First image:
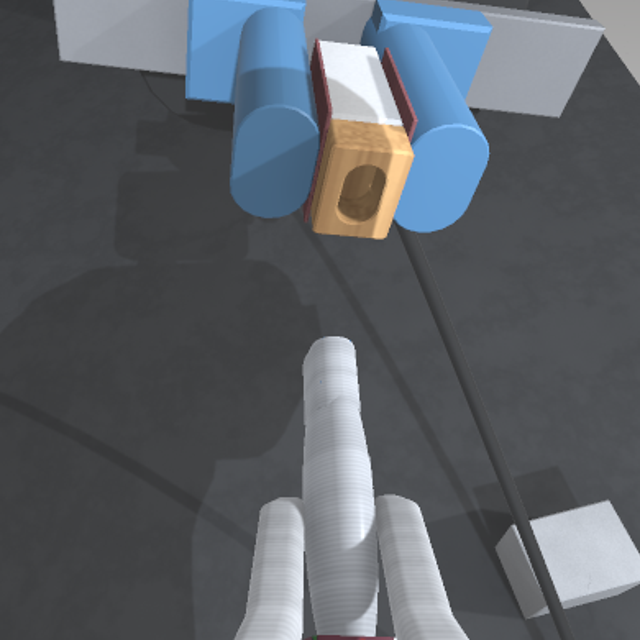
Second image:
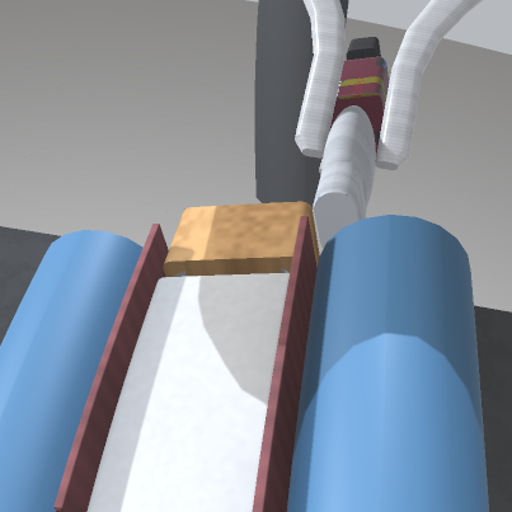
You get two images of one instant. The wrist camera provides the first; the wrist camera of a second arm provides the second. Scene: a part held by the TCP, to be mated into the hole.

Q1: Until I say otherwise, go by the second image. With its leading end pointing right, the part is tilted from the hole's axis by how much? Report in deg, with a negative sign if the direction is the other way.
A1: -2
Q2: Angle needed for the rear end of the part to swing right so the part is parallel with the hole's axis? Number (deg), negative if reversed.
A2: -2
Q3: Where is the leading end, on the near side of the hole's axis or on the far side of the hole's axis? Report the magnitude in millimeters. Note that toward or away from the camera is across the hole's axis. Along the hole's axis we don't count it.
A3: Far side, 10.8 mm
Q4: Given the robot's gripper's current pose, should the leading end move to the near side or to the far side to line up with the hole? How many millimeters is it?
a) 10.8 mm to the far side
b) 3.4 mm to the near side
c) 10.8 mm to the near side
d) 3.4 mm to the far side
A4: c
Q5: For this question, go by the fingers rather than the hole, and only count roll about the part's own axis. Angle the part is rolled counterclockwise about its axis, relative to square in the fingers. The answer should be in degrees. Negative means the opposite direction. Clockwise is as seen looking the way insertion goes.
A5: -17
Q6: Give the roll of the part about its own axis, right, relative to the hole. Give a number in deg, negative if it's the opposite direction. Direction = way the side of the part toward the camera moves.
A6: -4
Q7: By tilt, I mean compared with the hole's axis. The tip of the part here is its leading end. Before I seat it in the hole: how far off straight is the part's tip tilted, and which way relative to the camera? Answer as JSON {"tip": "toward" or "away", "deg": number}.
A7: {"tip": "toward", "deg": 10}
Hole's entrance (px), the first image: (361, 196)
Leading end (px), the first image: (327, 354)
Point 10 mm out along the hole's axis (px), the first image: (370, 237)
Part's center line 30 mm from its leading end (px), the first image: (343, 593)
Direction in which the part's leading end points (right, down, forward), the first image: [0.01, -0.79, 0.61]
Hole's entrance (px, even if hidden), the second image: (261, 268)
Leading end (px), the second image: (337, 225)
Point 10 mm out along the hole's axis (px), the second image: (275, 207)
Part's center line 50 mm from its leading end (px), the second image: (362, 101)
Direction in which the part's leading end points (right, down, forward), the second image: [0.01, 0.61, -0.80]
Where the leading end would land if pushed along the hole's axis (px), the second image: (323, 349)
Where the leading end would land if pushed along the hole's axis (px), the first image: (316, 253)
